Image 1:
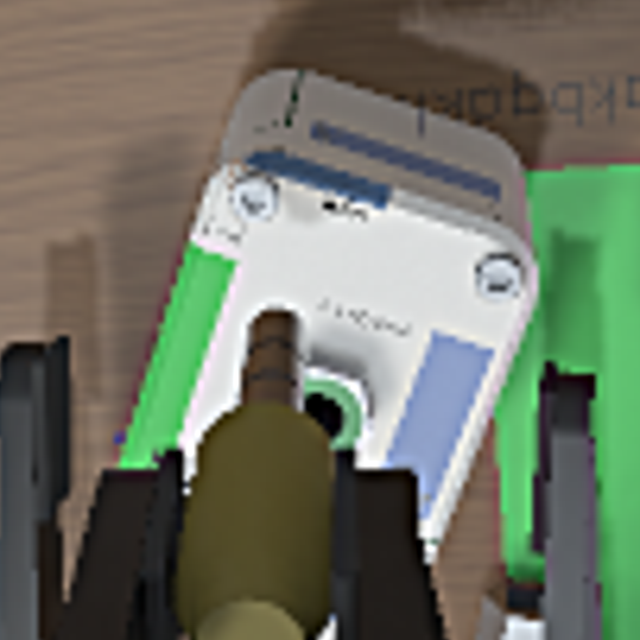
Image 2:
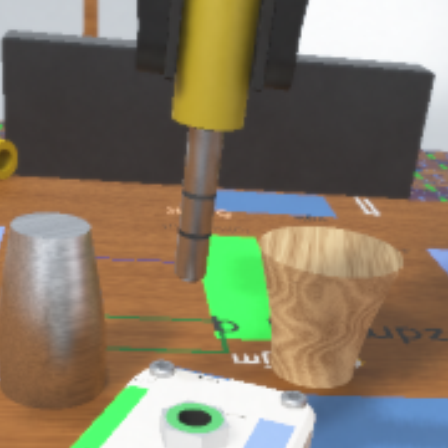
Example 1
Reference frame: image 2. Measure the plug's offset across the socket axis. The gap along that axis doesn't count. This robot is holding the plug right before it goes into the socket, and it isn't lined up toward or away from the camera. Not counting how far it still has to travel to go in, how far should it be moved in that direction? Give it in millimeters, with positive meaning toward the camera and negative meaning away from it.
+19.3 mm

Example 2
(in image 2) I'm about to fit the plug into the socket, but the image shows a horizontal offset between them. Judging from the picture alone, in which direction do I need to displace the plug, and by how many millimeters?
Right, 3.3 mm.

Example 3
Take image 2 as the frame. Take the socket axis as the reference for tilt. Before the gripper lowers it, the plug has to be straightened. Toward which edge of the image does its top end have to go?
Left
